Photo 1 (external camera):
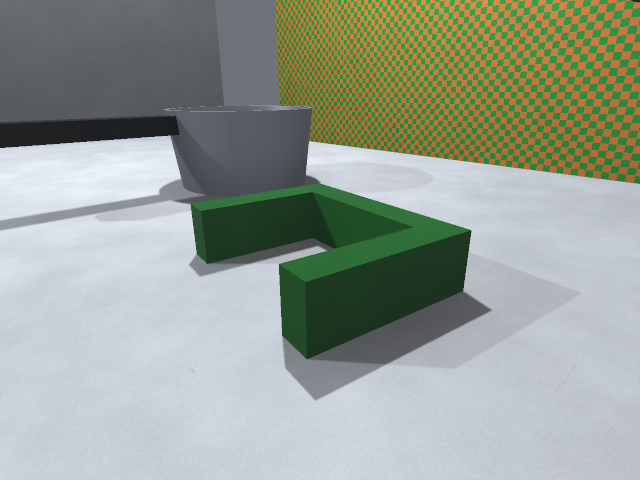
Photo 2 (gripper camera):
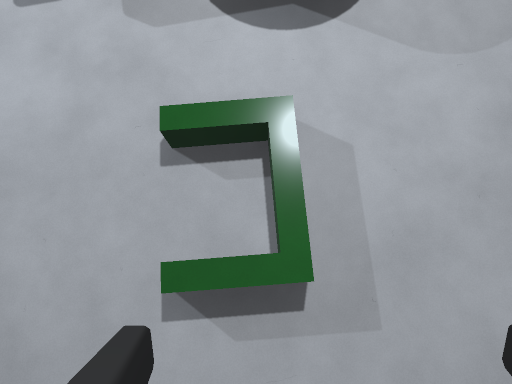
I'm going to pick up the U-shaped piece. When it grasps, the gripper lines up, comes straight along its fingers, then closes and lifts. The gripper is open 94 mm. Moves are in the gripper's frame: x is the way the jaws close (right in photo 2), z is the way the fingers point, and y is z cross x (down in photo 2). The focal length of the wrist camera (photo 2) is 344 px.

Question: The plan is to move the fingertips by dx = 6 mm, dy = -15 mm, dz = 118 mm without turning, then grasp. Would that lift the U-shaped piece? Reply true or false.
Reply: true
